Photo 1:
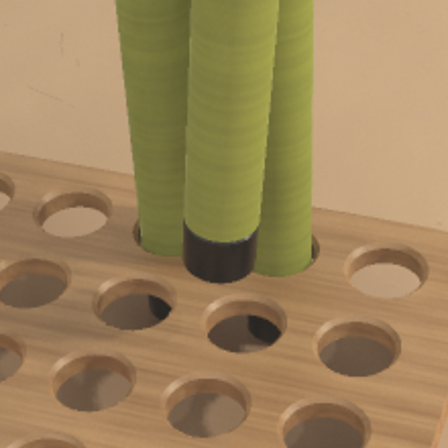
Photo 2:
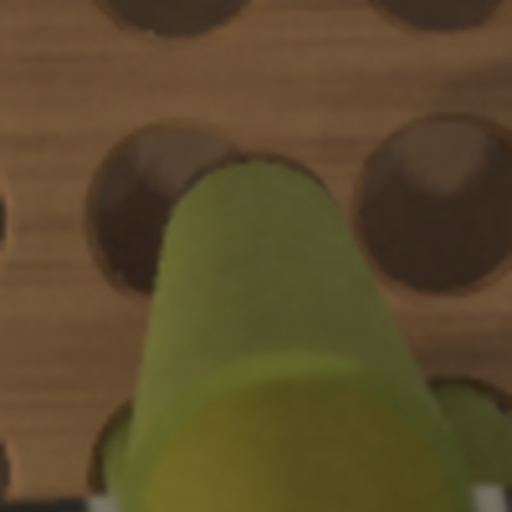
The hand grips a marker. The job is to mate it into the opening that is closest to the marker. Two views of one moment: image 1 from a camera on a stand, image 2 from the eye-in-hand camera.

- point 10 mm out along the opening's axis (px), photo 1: (242, 294)
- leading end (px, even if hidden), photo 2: (253, 236)
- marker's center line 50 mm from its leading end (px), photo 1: (229, 95)

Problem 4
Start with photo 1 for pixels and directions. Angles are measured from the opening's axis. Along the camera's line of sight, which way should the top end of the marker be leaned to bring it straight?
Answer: Away from the camera

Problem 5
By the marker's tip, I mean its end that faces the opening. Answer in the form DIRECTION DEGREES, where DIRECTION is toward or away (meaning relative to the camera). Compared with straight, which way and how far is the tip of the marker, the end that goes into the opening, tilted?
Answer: away 2
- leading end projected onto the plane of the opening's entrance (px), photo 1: (222, 318)
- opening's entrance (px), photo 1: (243, 322)

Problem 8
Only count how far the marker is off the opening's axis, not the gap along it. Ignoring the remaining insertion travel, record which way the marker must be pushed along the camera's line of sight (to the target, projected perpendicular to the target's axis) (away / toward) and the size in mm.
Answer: Toward, 1.9 mm

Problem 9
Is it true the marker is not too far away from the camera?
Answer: No

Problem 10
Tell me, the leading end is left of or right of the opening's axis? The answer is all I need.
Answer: left

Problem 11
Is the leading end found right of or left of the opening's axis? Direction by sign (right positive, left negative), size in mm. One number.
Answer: -5.6
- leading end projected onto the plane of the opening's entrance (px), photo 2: (234, 215)
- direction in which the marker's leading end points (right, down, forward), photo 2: [0.12, -0.13, 0.98]
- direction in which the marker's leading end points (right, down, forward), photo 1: [-0.05, 0.62, 0.78]

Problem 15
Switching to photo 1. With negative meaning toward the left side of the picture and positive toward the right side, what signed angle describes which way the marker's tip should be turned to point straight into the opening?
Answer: +5°

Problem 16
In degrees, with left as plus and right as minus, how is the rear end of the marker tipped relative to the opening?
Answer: -5°
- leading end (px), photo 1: (219, 261)
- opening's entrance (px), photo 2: (183, 217)
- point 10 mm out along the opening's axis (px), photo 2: (190, 227)
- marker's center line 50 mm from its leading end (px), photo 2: (264, 311)
